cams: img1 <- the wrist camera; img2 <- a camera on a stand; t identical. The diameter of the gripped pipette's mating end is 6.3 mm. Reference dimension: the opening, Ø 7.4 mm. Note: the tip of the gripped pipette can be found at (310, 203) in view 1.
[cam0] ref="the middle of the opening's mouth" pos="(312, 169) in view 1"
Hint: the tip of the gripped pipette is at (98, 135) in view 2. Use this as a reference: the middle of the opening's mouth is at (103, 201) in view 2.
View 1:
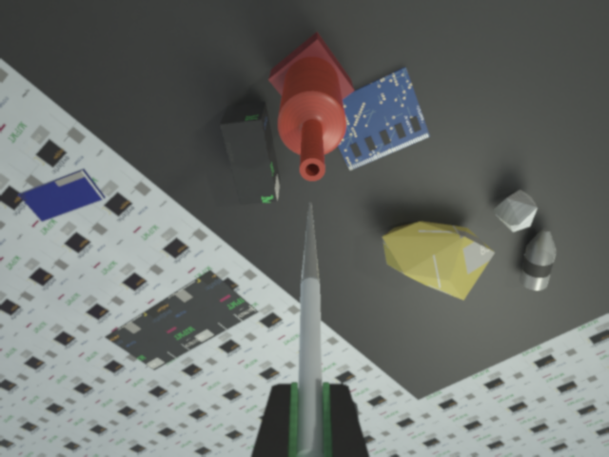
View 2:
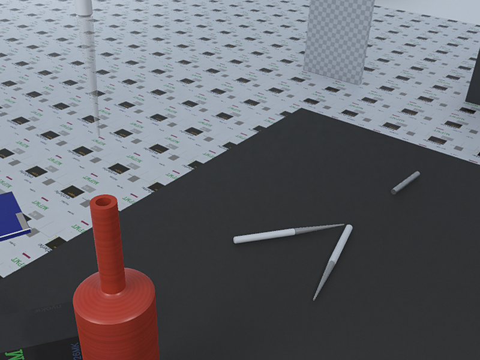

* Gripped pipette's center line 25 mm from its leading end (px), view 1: (310, 236)
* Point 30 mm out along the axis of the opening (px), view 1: (312, 200)
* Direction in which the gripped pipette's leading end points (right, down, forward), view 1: [0.00, -0.57, 0.82]
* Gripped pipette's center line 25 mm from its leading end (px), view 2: (92, 81)
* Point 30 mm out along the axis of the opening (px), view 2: (96, 145)
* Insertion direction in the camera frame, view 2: [-0.04, 0.85, 0.52]
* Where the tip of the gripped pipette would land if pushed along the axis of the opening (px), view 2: (106, 200)
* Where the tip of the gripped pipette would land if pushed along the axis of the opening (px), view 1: (310, 167)
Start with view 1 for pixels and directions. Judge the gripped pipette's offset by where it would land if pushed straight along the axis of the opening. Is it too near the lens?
Yes
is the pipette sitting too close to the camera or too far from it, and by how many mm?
too close to the camera, 1.2 mm
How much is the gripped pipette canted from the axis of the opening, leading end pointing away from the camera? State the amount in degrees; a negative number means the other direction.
0
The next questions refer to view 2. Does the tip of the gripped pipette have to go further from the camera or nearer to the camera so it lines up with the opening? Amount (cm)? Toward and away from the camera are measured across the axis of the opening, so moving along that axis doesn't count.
0.10 cm nearer
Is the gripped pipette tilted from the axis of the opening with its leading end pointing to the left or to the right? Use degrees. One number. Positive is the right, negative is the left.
0
